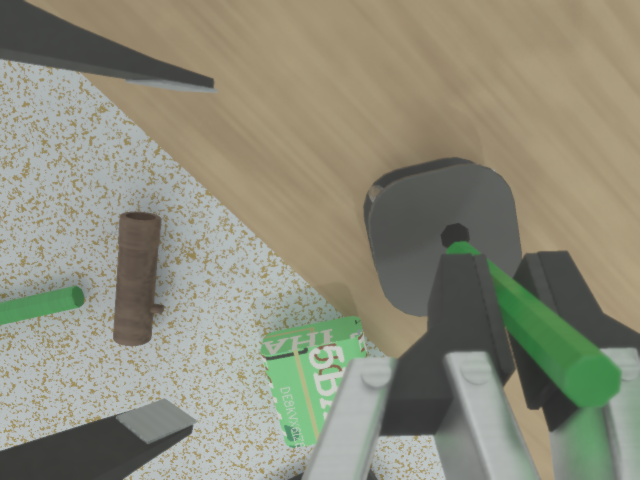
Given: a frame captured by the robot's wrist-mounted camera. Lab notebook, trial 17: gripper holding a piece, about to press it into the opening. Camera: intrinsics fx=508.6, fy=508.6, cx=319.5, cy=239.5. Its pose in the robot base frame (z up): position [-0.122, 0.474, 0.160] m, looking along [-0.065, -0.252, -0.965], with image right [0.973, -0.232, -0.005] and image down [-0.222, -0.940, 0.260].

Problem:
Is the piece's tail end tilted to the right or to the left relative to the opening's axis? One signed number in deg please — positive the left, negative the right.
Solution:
+1
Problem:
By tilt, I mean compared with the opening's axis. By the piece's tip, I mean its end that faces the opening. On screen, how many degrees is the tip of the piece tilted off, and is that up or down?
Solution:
3°, down
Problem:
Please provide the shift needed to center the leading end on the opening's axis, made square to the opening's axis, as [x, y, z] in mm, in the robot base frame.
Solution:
[3.2, -0.9, 0.0]
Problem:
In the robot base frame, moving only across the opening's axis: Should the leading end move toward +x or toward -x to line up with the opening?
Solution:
+x
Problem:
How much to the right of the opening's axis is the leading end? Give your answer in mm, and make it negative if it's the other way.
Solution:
-3.3
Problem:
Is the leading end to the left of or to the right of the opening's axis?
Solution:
Left
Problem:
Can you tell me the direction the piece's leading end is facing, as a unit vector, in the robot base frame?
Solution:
[0.00, -0.05, -1.00]
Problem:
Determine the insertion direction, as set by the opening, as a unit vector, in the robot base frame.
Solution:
[0.00, 0.00, -1.00]
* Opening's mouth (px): (455,237)
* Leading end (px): (459,254)
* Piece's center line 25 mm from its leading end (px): (490,284)
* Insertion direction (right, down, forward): [0.01, -0.26, 0.97]
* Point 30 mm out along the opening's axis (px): (488,271)
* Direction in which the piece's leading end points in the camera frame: [0.02, -0.21, 0.98]
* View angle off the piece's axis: 20°
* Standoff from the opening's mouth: 17.6 mm
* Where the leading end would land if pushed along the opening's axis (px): (443,236)
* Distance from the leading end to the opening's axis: 3.3 mm
